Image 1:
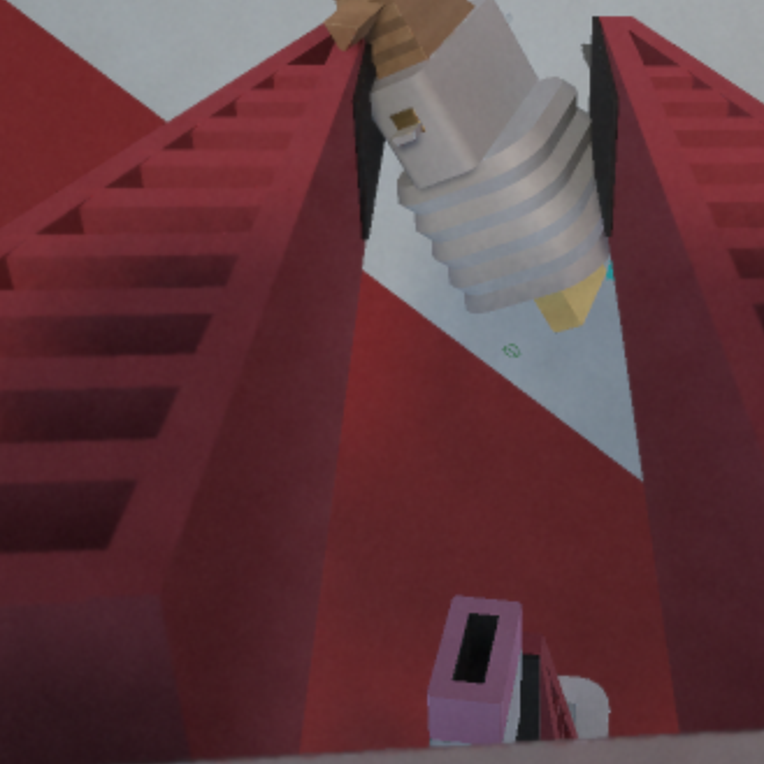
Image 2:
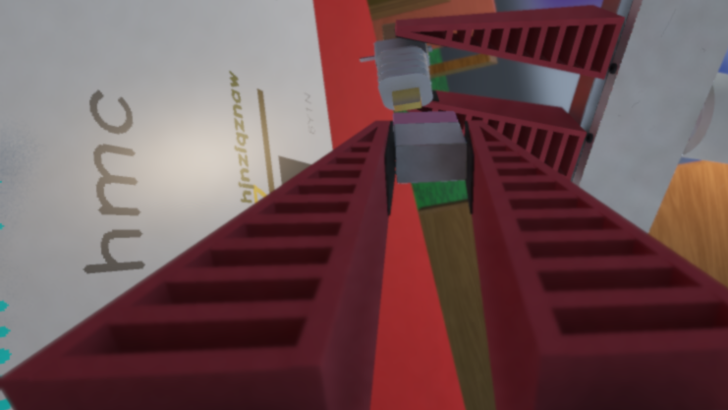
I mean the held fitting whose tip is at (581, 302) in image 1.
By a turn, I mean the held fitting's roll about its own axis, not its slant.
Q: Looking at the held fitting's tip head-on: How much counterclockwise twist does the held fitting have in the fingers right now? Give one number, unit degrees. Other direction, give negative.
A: +22.7
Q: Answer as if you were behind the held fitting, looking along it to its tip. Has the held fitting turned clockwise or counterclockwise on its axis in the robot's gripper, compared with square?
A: clockwise
